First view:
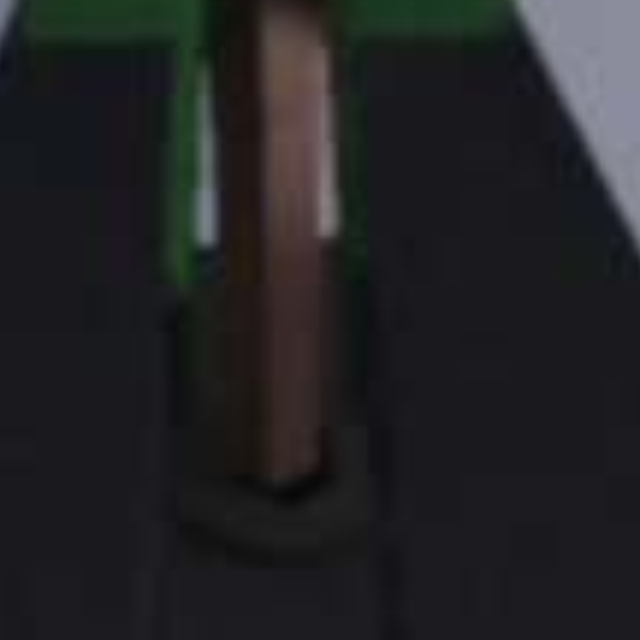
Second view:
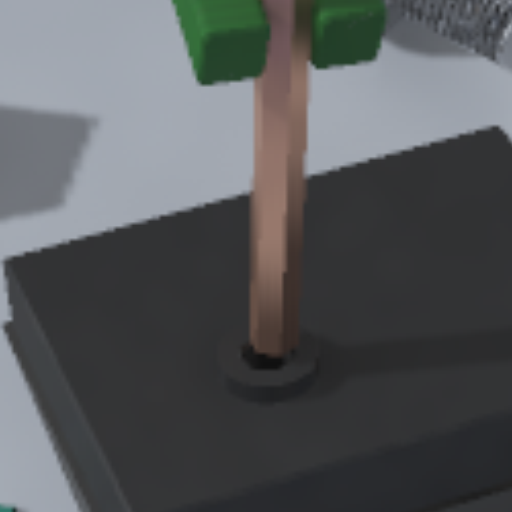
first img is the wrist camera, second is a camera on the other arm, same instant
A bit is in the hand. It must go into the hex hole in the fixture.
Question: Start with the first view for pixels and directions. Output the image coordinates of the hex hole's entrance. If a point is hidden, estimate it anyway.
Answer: (282, 457)
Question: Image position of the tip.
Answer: (270, 446)
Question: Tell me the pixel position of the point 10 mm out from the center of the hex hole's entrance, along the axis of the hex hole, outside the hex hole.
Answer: (291, 385)
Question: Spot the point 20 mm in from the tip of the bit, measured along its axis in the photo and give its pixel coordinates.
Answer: (268, 301)
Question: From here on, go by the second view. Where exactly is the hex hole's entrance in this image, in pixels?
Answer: (267, 352)
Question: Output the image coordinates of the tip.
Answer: (273, 344)
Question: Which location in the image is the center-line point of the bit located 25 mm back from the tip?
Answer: (278, 202)
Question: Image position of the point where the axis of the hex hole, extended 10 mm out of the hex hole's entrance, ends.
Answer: (265, 300)
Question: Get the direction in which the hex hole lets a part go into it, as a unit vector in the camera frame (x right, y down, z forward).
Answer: [0.06, 0.66, 0.75]
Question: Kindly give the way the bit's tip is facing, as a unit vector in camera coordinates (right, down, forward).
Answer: [0.01, 0.70, 0.72]
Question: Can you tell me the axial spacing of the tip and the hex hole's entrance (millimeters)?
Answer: 1 mm
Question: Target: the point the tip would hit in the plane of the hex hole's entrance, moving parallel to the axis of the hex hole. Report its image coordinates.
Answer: (274, 351)
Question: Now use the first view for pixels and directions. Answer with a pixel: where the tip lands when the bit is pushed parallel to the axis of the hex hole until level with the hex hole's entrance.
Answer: (269, 456)
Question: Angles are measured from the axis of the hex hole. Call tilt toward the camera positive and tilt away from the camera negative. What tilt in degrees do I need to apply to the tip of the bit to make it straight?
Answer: +3°
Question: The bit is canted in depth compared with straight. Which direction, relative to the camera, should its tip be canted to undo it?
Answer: Toward the camera
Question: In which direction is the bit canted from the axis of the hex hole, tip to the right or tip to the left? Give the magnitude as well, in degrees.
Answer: Right, 3°
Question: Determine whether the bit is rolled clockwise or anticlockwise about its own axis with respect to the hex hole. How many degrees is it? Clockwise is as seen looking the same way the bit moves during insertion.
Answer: Clockwise, 6°
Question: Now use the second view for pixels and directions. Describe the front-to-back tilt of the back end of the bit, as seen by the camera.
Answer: Leaning away from the camera
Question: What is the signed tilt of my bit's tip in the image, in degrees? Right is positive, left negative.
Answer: -3°
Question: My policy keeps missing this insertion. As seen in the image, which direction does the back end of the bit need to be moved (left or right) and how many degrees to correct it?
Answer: Left, 3 degrees
